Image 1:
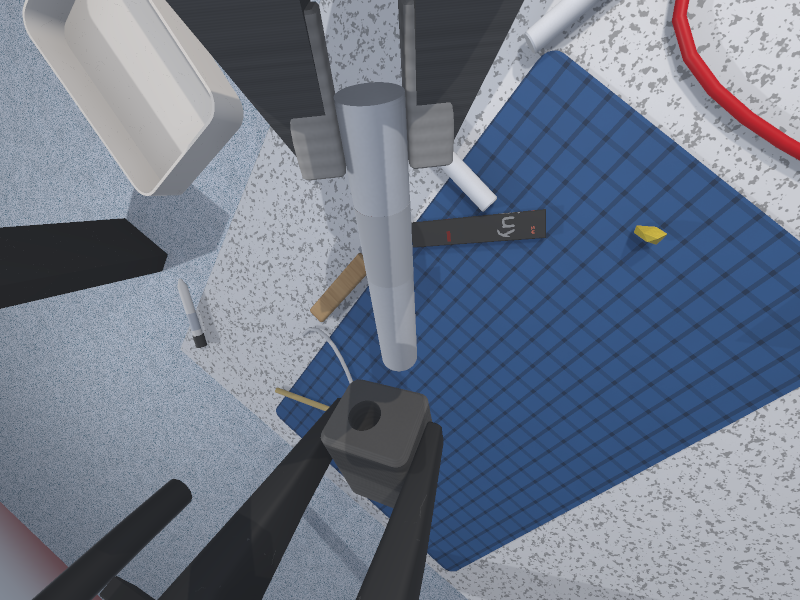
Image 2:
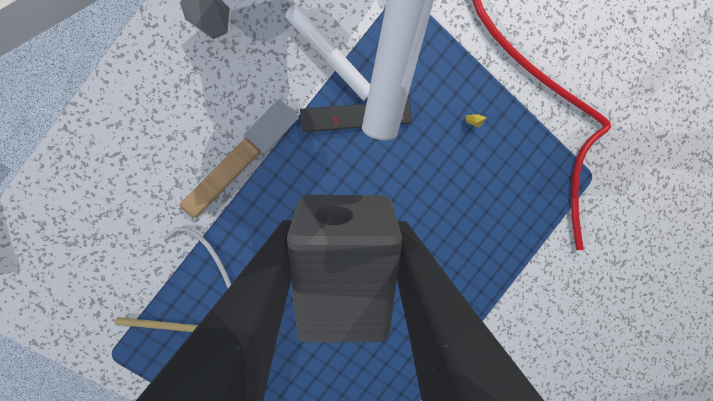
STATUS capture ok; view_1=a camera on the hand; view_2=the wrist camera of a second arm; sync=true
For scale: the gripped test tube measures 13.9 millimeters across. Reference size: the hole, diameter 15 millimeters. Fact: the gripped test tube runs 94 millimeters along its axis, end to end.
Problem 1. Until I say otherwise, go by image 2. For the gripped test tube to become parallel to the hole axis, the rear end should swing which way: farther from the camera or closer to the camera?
Farther

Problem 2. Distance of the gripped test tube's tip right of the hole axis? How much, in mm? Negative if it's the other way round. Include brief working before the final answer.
Tip at (378, 133), hole at (334, 214)
Gap along the axis ≈ 28.7 mm
Pushed straight in, it lands at (374, 198)
Its miss has a component of 39.7 px right
Scale that way ≈ 2.43 px/mm
Offset = 39.7 / 2.43 = 16.3 mm
So: +16.3

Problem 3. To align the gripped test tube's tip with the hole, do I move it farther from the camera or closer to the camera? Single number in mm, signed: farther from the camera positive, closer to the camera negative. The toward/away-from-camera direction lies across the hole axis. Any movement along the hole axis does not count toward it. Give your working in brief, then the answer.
Image 2: tip at (378, 133), hole at (334, 214)
Image 1: tip at (399, 357), hole at (364, 415)
Let g be the gap along the axis, d the offset away from image 2's camera, and s the offset to the right in image 2
s ≈ 16.4 mm
In image 2 it looks 31.0 mm out along the axis: 0.85 g + 0.52 d - 0.05 s = 31.0
In image 1 it looks 21.3 mm across the axis (right is positive): 0.75 d + 0.66 s = 21.3
Solving: g = 28.9 mm, d = 14.0 mm
So: -14.0

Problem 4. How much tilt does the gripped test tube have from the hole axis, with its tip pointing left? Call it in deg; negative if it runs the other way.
+9
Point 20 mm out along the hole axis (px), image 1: (353, 388)
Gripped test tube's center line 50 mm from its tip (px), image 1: (388, 262)
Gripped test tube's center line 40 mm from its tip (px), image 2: (407, 12)
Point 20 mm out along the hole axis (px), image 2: (333, 166)
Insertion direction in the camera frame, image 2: [-0.03, 0.88, 0.47]
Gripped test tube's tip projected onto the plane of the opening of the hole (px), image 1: (410, 398)

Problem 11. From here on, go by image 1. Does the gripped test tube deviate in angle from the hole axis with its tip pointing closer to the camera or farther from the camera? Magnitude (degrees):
Farther, 10 degrees

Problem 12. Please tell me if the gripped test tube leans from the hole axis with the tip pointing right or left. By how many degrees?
Left, 3 degrees

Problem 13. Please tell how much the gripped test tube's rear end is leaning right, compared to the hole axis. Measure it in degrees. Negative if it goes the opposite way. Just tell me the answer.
+3
